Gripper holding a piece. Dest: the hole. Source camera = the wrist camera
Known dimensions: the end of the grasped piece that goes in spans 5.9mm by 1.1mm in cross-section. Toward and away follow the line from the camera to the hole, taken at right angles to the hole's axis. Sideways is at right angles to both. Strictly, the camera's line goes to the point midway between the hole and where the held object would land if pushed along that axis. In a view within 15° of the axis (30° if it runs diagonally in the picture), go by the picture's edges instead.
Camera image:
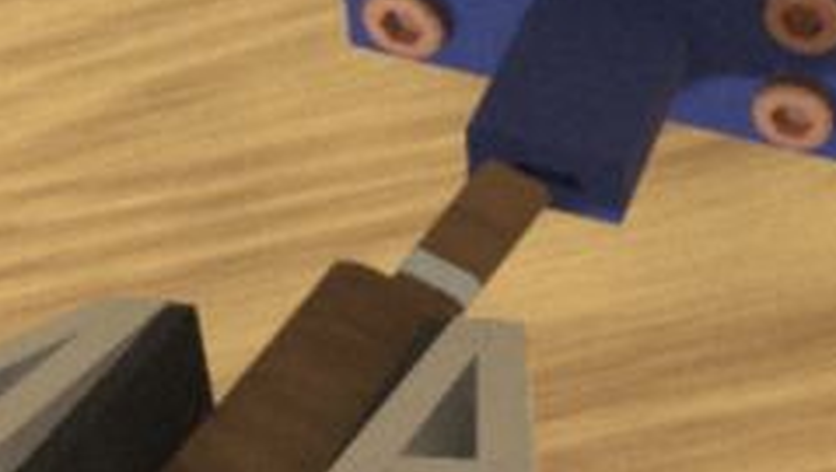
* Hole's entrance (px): [545, 176]
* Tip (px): [517, 175]
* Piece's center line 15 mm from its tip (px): [399, 325]

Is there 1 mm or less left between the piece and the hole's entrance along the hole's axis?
No
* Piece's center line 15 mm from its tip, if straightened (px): [449, 318]
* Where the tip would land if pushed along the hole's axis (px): [542, 123]

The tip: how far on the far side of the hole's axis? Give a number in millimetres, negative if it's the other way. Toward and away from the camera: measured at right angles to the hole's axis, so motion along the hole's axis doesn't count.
-5.1

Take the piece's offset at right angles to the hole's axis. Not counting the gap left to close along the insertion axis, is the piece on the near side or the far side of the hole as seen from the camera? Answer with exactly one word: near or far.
near

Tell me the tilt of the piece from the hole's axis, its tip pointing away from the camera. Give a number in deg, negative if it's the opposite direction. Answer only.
-15

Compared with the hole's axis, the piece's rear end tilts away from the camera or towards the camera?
Away

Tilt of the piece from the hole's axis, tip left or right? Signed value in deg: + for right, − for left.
11

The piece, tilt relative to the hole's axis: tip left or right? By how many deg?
11° right
